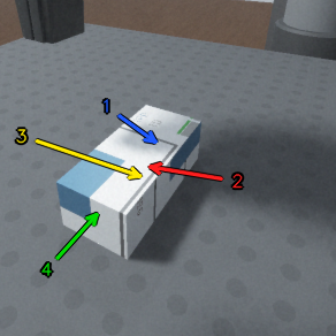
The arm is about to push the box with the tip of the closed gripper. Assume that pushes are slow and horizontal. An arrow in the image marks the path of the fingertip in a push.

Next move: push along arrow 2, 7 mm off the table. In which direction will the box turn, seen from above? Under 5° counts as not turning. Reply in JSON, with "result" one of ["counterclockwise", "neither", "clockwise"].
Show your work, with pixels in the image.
The push goes from (221, 178) to (150, 167).
In the image, it goes mostly left.
The center of mass is at (138, 168). Projected to the push's height, it's at (138, 177).
The push's line passes above the center of mass.
Pushing left, above the center of mass, turns it counterclockwise.
Answer: {"result": "counterclockwise"}
